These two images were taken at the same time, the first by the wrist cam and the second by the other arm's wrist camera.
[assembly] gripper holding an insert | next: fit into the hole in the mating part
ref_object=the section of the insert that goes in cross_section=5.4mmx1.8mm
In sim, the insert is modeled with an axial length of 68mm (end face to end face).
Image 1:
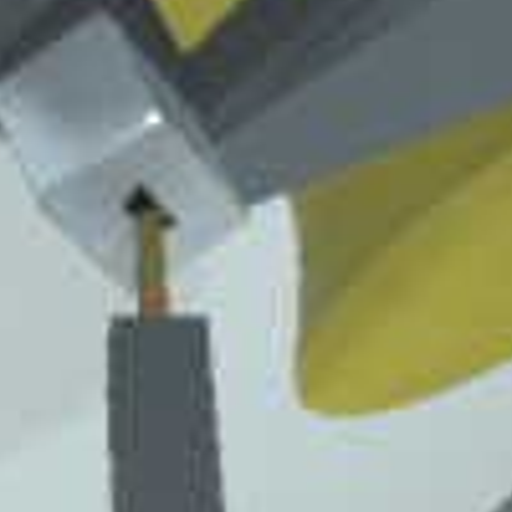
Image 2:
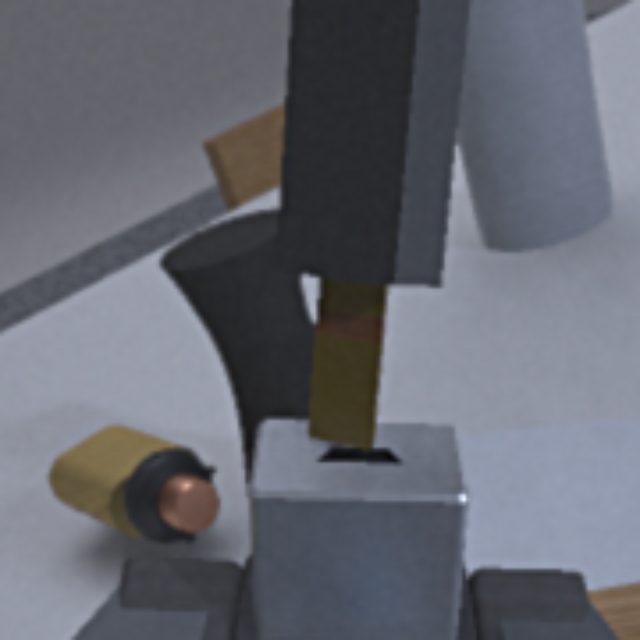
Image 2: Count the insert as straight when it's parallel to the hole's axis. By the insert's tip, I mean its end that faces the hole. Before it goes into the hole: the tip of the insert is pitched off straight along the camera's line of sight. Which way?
Toward the lens
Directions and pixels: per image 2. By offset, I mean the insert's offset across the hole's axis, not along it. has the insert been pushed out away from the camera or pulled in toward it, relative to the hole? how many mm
pushed out away from the camera, 0.8 mm
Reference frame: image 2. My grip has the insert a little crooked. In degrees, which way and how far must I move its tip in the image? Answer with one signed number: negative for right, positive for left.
-3.3°
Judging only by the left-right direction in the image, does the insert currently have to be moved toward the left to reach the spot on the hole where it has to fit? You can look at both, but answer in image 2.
No
